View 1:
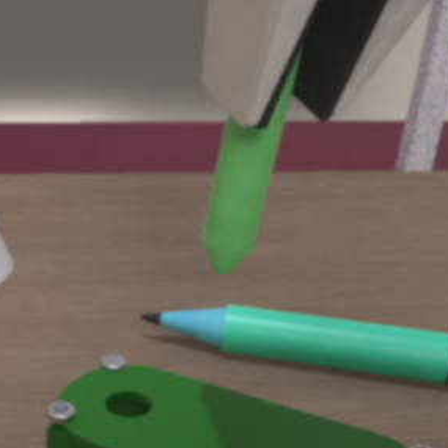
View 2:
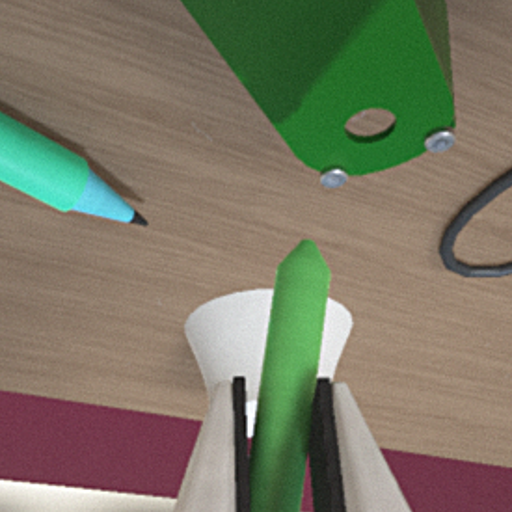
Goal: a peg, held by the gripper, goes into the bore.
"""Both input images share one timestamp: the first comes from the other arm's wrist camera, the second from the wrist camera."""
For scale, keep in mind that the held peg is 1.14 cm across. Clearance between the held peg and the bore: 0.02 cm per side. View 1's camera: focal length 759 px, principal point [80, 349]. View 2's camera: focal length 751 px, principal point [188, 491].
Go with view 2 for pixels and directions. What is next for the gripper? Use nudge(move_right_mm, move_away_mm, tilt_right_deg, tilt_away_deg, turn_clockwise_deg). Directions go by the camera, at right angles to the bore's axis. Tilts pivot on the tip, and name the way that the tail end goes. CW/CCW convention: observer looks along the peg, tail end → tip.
nudge(14.5, 12.0, 8, 1, 0)

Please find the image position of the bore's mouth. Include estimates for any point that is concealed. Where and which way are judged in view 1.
[128, 404]

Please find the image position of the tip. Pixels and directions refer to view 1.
[220, 271]

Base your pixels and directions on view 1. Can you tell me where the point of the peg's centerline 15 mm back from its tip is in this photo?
[235, 206]

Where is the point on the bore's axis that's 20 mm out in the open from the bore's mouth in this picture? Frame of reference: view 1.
[132, 332]

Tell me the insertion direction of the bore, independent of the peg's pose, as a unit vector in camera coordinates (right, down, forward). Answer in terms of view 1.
[-0.01, 0.87, 0.50]

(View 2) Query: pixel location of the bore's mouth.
[370, 126]

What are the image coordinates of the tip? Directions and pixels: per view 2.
[307, 243]

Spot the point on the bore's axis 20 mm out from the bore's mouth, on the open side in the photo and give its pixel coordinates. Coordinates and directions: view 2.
[373, 203]

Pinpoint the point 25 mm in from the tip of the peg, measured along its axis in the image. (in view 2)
[292, 352]

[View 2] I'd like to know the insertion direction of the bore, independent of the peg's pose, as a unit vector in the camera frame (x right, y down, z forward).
[0.01, -0.97, 0.22]

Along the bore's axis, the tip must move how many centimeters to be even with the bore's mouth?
3.6 cm

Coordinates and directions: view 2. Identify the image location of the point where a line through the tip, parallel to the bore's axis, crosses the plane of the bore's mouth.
[303, 98]

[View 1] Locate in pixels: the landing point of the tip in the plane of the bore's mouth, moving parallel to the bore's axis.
[205, 404]

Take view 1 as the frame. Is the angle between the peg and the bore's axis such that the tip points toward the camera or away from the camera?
toward

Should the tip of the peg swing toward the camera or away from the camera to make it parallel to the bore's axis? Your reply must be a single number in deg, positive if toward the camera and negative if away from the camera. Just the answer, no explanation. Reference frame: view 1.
-5.3

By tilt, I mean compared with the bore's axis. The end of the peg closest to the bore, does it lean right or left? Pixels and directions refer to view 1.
It leans left.
